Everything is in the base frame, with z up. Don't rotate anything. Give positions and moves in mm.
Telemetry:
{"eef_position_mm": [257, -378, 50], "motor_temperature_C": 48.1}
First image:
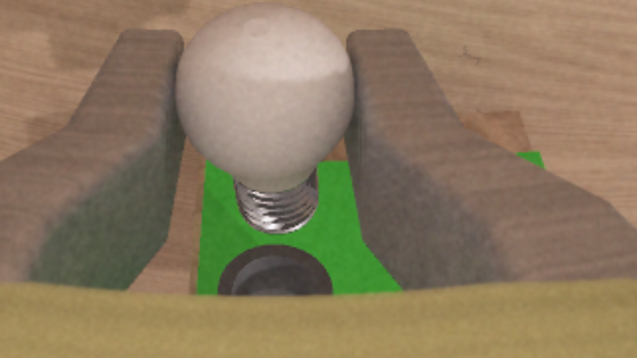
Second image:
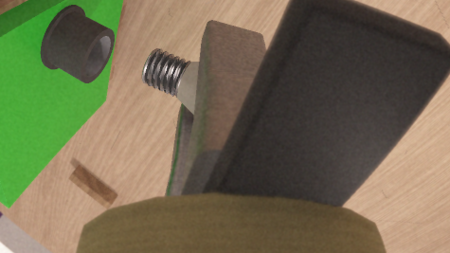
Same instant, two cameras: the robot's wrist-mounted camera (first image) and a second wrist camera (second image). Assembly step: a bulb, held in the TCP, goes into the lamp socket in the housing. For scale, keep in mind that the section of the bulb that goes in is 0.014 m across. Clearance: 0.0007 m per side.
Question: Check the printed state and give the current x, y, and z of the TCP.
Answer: [257, -378, 50]
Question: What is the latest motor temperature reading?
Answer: 48.1 C
